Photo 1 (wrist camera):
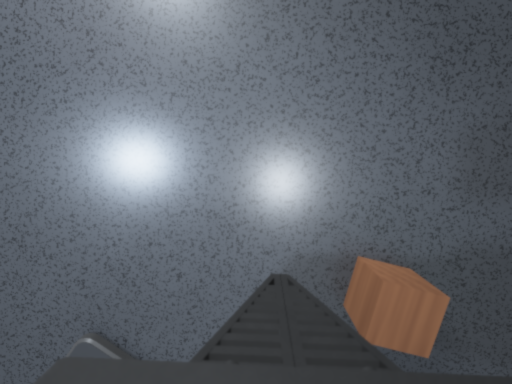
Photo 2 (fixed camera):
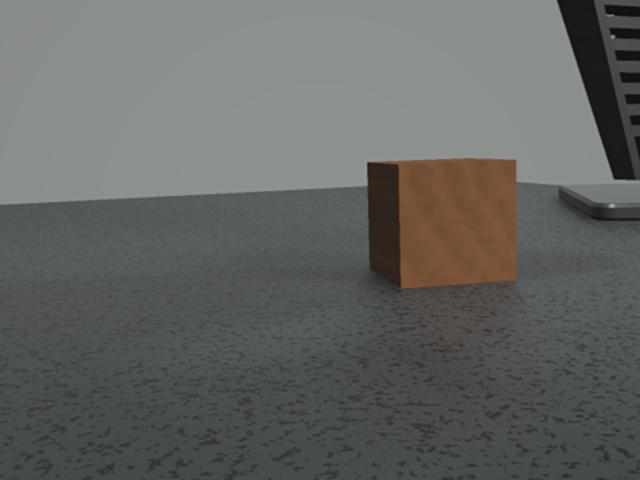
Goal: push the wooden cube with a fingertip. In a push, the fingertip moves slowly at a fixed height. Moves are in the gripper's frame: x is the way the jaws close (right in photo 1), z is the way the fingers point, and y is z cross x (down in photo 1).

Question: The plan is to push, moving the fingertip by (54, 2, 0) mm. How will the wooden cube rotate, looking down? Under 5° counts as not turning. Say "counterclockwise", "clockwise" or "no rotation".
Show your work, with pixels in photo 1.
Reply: The push goes from (279, 281) to (380, 288).
In photo 1, it goes mostly right.
The center of mass is at (389, 301). Projected to the push's height, it's at (397, 310).
The push's line passes above the center of mass.
Pushing right, above the center of mass, turns it clockwise.
Answer: clockwise
